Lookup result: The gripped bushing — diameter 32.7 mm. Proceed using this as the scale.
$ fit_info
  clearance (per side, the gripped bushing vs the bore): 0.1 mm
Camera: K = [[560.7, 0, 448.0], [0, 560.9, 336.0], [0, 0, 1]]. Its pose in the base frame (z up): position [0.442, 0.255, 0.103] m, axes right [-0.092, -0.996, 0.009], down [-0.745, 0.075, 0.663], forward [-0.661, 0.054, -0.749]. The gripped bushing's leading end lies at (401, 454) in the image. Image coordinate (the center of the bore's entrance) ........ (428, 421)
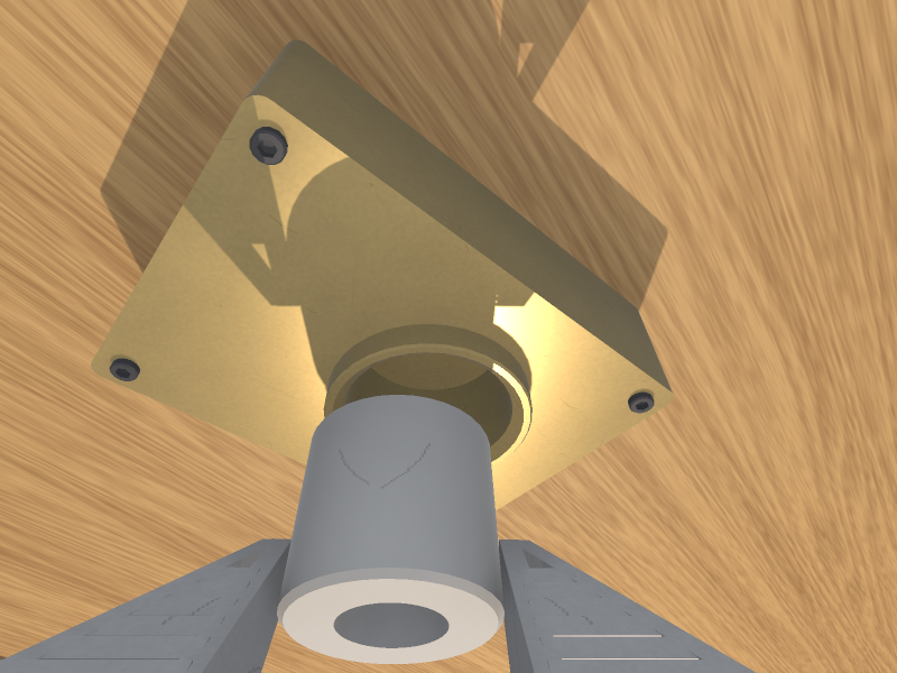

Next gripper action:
Move the gripped bushing 4.9 mm right. Then push it straight in.
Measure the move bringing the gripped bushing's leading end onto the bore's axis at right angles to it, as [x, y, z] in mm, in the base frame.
[-0.5, -4.8, 0.0]
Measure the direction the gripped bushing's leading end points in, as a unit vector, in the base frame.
[0.01, 0.01, -1.00]
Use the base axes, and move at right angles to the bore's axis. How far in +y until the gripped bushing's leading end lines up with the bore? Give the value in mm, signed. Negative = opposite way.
-4.8
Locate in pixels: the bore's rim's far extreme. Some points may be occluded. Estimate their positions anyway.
(425, 471)
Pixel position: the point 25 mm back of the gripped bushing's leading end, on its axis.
(393, 592)
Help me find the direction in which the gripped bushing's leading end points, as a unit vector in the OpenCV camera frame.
[-0.02, -0.67, 0.74]
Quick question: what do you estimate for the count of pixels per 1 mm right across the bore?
5.2
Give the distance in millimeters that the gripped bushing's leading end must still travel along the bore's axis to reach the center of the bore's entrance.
7.7 mm
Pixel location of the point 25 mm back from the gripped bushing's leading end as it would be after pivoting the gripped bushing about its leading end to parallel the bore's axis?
(392, 591)
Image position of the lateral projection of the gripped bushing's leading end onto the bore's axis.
(427, 454)
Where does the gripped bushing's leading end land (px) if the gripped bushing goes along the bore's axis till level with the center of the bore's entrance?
(403, 421)
